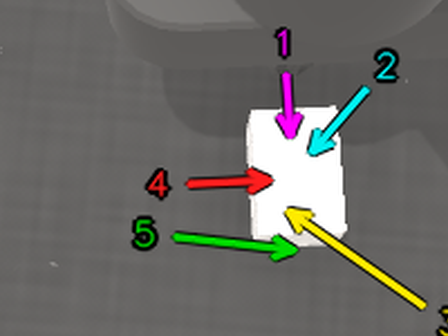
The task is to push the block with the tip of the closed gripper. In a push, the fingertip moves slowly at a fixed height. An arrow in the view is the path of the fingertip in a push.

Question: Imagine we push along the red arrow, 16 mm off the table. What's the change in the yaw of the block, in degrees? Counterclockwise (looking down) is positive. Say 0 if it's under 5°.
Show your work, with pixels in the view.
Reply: The push goes from (190, 183) to (268, 180).
In the view, it goes mostly right.
The center of mass is at (294, 178).
The push's line passes through the center of mass.
Pushing right, through the center of mass, slides it with almost no turn.
Answer: 0
